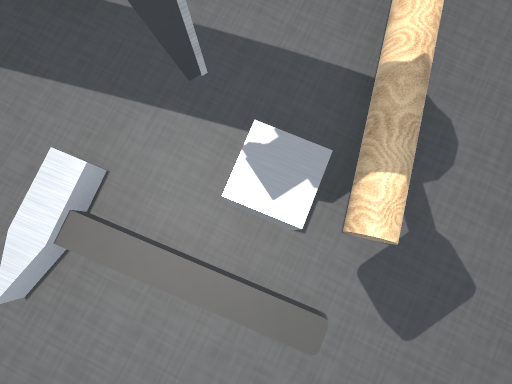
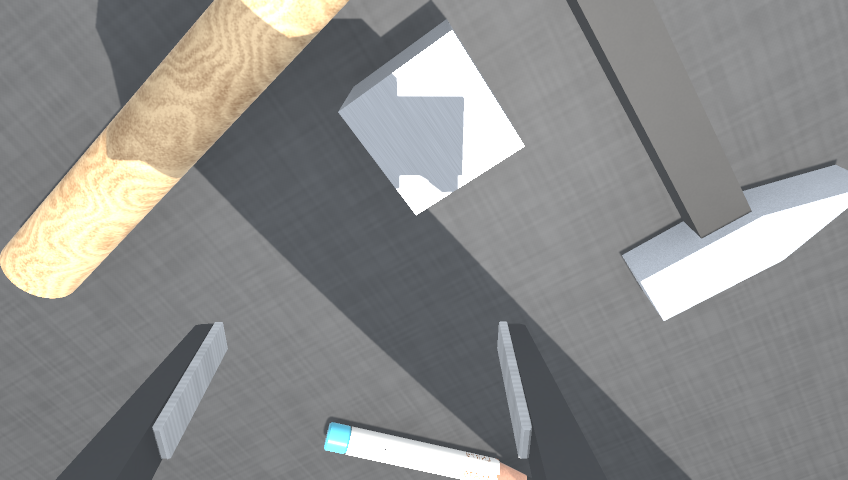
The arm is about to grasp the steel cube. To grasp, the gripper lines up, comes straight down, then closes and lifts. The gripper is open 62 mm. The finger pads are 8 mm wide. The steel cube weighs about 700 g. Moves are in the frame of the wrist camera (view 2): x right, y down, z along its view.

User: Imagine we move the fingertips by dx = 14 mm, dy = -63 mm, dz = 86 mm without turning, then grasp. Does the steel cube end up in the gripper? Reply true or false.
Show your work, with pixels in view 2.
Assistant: Open fingertips: [342, 131] and [504, 131]
Their height above the table: 18 mm
Way in: a finger hits the steel cube at [515, 151].
Answer: false
